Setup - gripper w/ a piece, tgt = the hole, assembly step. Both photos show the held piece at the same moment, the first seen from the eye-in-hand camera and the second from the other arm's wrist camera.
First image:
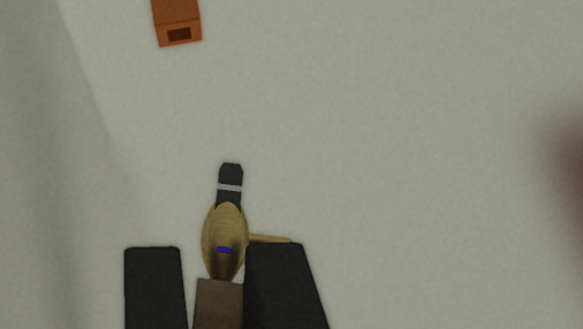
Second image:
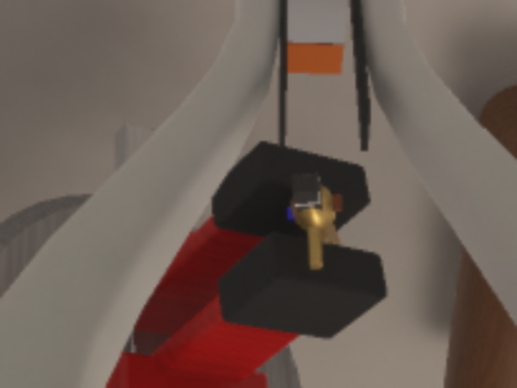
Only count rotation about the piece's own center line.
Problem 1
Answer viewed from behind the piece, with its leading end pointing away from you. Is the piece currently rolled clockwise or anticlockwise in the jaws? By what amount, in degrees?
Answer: Anticlockwise, 7°

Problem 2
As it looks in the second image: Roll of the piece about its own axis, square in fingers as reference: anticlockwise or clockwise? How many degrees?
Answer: Clockwise, 7°
